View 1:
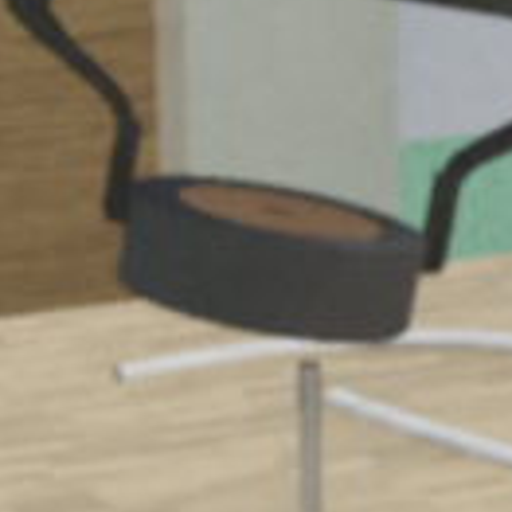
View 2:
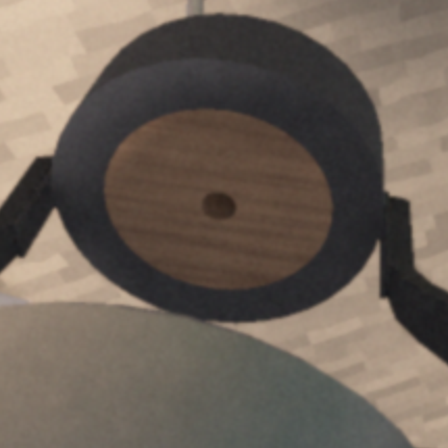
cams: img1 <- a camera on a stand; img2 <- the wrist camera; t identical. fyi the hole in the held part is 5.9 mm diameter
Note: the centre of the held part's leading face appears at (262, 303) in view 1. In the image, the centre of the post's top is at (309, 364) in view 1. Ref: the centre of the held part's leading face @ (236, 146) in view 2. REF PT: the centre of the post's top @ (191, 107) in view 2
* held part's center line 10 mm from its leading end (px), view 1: (271, 251)
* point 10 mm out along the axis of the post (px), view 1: (308, 312)
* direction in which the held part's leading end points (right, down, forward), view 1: [-0.18, 0.97, 0.18]
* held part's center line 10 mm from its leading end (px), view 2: (226, 178)
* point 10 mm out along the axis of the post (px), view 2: (190, 136)
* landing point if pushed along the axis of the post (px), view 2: (234, 113)
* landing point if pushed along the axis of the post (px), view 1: (262, 364)
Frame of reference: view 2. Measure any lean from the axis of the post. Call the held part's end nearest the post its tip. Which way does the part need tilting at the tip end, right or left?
Left
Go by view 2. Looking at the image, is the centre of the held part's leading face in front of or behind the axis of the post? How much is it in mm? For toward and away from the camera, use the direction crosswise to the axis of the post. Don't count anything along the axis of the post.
behind, 1.5 mm
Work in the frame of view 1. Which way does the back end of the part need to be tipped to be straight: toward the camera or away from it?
The back end needs to be tipped toward the camera.
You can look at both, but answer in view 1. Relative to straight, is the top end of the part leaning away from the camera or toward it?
It leans 2 degrees away from the camera.
